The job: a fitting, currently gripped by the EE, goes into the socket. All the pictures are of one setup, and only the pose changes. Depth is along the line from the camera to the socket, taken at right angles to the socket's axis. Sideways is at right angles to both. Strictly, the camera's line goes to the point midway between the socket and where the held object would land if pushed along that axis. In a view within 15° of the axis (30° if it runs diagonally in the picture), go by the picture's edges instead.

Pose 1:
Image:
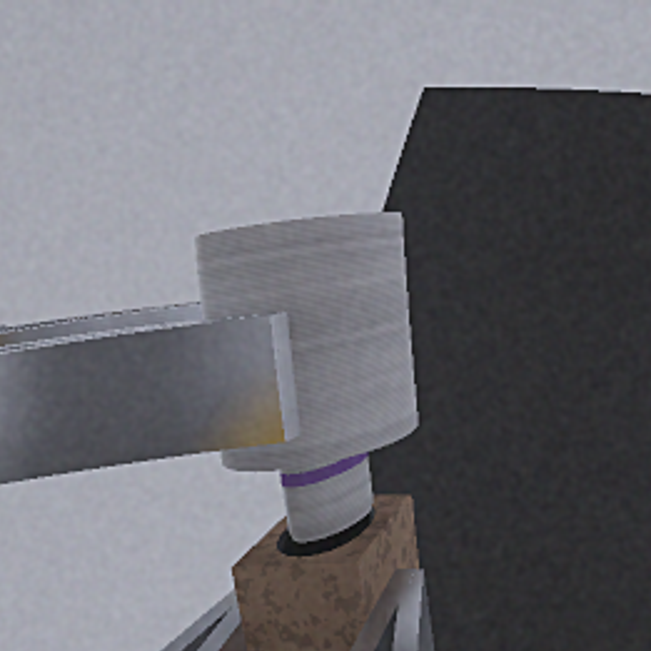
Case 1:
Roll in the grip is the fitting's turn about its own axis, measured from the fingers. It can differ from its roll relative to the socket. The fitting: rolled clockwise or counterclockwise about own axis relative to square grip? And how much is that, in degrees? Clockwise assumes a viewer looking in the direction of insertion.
Clockwise, 7°
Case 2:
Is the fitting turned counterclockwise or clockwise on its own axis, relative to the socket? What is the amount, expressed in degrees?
Clockwise, 11°

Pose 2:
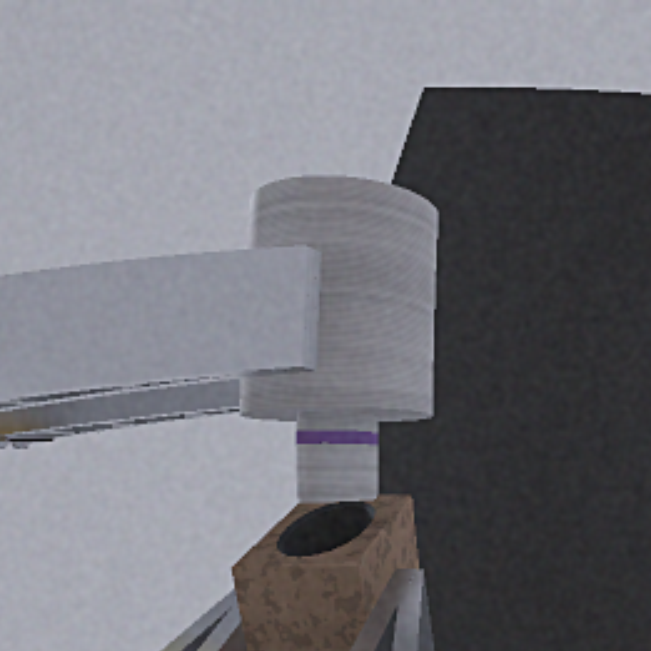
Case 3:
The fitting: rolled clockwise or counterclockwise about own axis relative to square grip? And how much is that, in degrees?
0°
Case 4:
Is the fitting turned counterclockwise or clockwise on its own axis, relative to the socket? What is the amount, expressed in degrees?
Clockwise, 7°
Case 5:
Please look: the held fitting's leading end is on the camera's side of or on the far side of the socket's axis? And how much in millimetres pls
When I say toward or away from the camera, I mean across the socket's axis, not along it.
Camera's side, 1 mm

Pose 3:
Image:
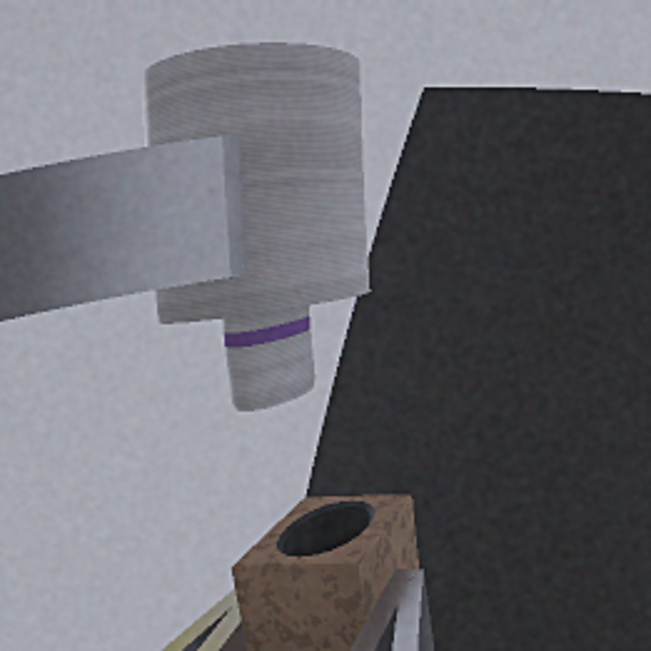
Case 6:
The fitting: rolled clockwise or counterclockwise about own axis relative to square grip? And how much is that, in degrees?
0°
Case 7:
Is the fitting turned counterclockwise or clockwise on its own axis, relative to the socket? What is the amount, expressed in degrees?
0°
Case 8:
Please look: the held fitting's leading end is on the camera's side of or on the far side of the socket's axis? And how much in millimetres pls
Camera's side, 9 mm

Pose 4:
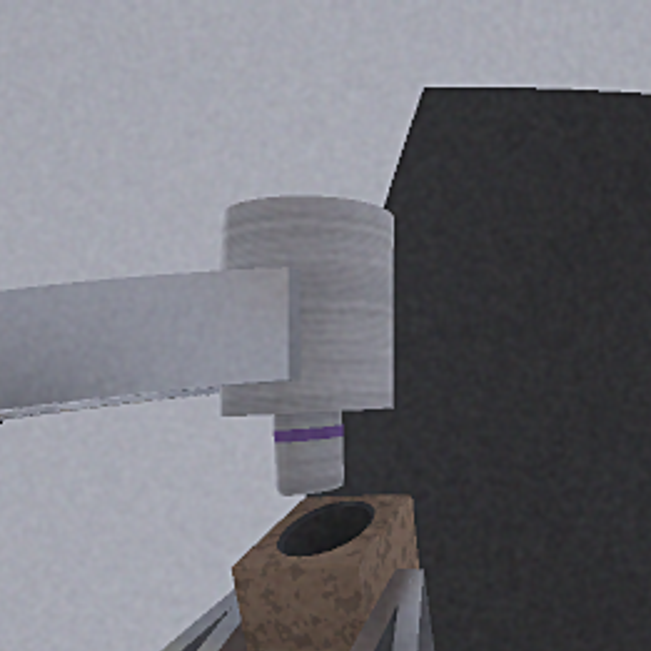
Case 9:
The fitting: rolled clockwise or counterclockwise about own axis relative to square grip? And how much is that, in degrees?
0°
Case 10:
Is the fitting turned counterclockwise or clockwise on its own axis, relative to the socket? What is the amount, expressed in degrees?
0°
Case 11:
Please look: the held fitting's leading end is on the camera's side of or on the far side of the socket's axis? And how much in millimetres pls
Far side, 13 mm

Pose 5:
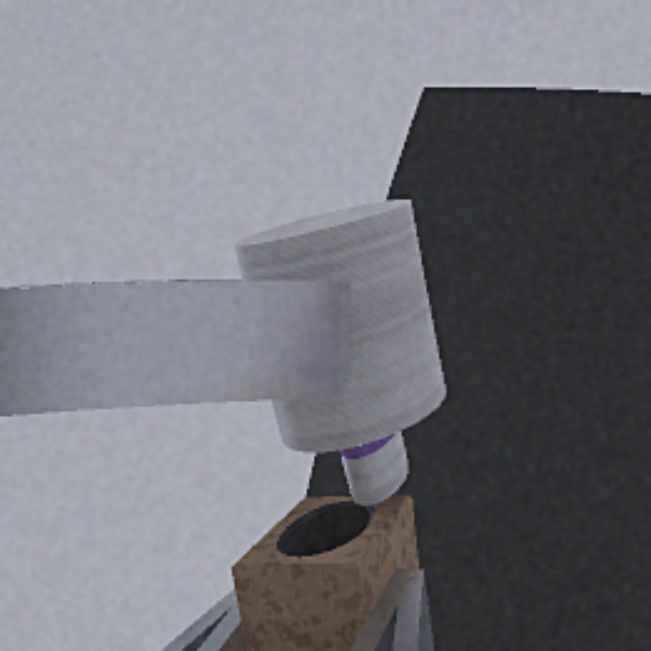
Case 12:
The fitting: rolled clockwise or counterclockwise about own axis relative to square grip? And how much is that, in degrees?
0°
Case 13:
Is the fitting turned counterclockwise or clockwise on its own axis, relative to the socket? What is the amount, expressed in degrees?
Counterclockwise, 4°
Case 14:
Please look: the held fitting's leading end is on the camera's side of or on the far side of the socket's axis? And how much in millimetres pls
Far side, 16 mm

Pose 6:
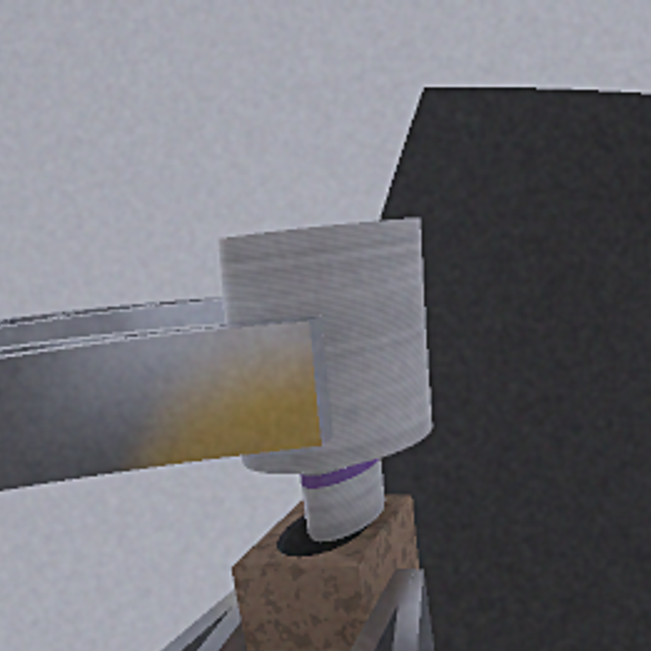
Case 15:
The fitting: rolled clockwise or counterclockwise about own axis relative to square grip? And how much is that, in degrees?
Clockwise, 8°
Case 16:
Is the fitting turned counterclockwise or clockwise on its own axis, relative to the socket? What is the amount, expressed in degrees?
Clockwise, 8°
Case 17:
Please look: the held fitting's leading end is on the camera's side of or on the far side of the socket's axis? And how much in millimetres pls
Far side, 2 mm

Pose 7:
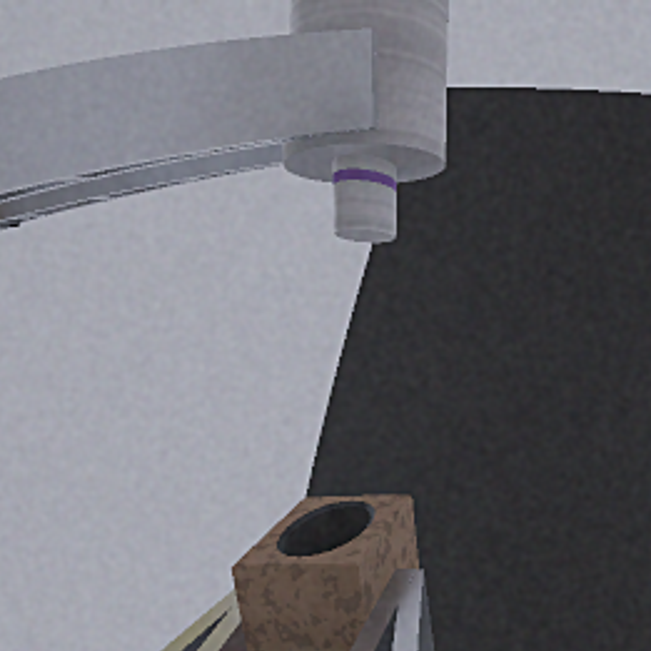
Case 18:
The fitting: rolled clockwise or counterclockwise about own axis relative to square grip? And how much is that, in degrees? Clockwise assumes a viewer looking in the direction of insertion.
Clockwise, 7°
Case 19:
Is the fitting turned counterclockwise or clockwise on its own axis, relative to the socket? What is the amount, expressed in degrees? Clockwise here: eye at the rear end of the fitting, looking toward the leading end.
Clockwise, 1°
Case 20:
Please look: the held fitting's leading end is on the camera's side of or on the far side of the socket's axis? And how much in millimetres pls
Far side, 30 mm

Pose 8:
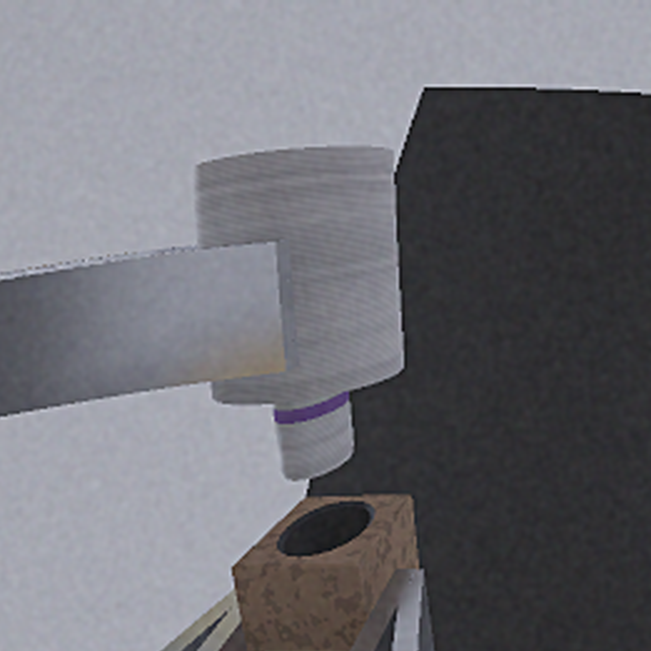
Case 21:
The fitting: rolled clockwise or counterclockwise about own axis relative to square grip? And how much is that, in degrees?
0°
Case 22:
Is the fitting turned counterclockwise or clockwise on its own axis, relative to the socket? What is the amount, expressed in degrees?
0°
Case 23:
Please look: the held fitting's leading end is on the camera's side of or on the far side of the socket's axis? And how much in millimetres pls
0 mm
